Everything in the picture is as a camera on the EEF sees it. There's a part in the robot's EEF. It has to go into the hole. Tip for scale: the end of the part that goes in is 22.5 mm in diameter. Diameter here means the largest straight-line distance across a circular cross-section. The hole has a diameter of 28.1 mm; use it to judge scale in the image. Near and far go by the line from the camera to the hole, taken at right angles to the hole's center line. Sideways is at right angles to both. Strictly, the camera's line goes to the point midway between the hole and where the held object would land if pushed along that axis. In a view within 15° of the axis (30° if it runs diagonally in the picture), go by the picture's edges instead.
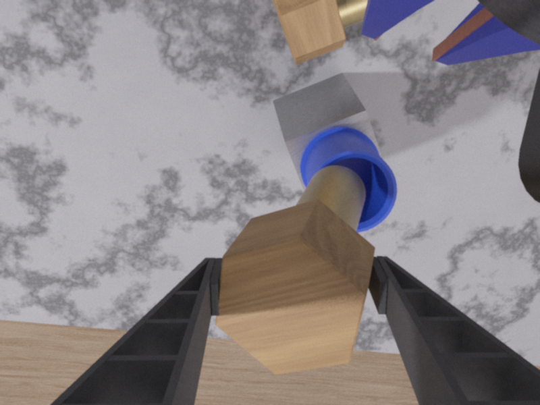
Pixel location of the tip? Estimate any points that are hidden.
x=337, y=191
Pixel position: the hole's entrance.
x=354, y=192
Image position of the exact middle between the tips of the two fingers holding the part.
x=295, y=272
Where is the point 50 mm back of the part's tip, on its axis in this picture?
x=313, y=246
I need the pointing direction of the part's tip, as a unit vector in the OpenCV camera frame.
[0.26, -0.36, 0.90]
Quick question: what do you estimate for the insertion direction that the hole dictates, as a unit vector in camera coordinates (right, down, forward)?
[0.00, -0.30, 0.95]
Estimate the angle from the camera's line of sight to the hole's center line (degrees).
18.5°
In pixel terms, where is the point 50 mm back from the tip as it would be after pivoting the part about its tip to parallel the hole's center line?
x=356, y=237
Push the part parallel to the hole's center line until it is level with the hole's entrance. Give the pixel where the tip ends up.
x=335, y=188
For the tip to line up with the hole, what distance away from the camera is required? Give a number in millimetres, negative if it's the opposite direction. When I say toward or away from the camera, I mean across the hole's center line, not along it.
5
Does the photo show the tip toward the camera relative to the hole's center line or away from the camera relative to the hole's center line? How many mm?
Toward, 5 mm
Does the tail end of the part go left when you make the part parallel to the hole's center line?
No
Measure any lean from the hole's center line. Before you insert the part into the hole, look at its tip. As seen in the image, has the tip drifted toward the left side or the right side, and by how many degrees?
The right side, 15.2 degrees
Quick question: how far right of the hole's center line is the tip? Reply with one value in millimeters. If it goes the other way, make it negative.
-6
